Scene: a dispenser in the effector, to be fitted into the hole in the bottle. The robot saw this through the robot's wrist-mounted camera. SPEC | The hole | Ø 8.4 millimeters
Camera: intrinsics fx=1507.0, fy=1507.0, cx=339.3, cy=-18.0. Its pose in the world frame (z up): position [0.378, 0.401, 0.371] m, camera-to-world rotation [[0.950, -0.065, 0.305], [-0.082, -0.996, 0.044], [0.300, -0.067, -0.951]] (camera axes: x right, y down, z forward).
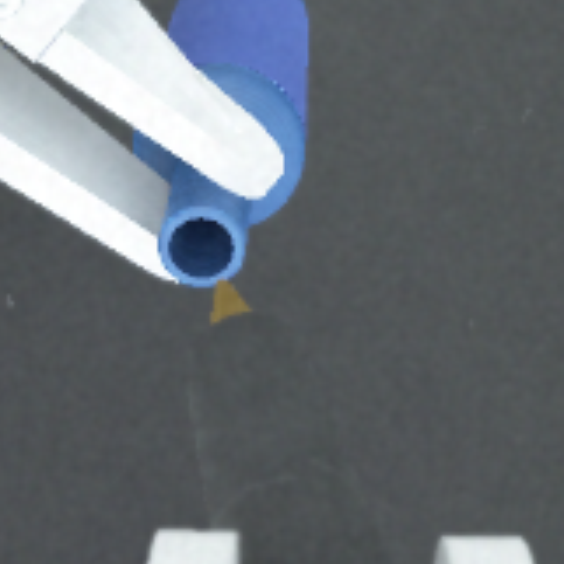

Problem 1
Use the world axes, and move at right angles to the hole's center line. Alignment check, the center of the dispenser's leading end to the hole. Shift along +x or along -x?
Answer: -x
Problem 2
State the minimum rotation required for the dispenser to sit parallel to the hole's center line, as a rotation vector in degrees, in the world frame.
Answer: [8, -9, 0]
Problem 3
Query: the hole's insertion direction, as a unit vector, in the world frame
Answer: [0.30, 0.30, -0.91]
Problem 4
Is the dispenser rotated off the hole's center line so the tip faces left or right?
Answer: left
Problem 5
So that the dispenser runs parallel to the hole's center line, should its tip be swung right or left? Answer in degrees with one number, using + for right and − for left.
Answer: 7.1
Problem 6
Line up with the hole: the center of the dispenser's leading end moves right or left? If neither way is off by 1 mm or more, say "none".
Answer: left
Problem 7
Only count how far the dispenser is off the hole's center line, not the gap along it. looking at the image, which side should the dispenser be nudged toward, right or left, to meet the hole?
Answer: left
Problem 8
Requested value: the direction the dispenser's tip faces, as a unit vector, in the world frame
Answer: [0.15, 0.16, -0.97]
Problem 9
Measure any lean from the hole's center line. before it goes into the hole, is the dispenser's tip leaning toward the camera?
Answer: no
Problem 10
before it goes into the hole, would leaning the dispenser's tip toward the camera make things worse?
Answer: no
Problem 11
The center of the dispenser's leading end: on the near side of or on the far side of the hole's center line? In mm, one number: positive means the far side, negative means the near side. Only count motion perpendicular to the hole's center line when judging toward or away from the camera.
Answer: -9.3
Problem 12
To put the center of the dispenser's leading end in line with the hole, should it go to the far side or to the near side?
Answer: far side
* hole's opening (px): (201, 248)
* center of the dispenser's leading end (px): (222, 284)
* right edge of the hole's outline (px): (233, 253)
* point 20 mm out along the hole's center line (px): (188, 322)
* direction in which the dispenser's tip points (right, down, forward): [-0.16, -0.11, 0.98]
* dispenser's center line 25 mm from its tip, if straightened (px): (205, 406)
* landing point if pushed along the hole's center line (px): (236, 184)
